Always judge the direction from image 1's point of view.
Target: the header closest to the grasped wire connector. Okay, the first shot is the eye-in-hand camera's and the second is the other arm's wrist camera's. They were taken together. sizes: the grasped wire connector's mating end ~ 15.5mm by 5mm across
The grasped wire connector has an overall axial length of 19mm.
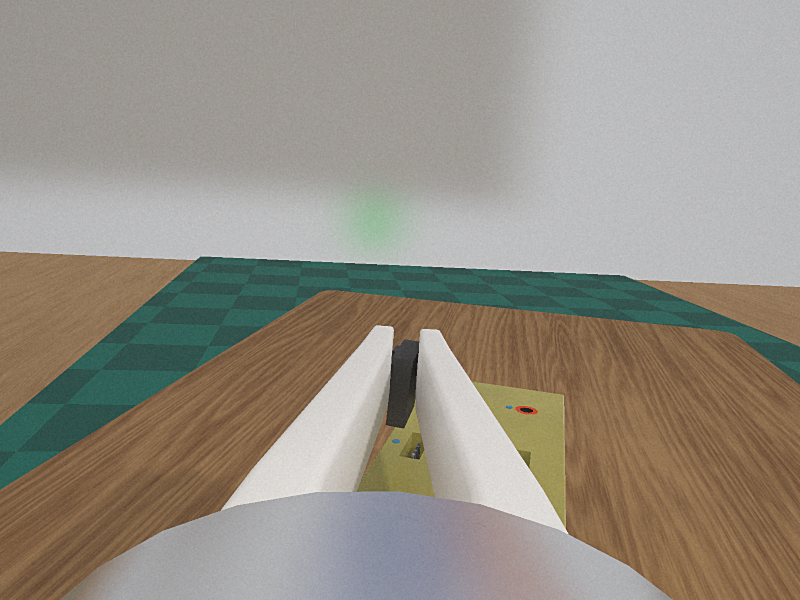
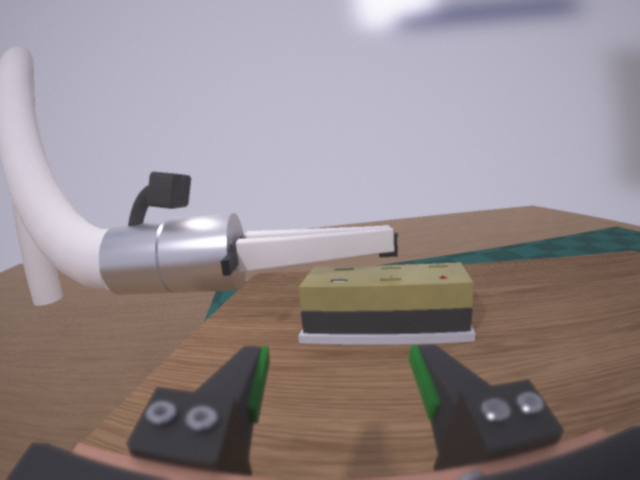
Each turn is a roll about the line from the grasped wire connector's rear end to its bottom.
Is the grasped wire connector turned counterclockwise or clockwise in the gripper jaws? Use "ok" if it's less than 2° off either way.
Clockwise
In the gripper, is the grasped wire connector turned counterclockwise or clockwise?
Clockwise
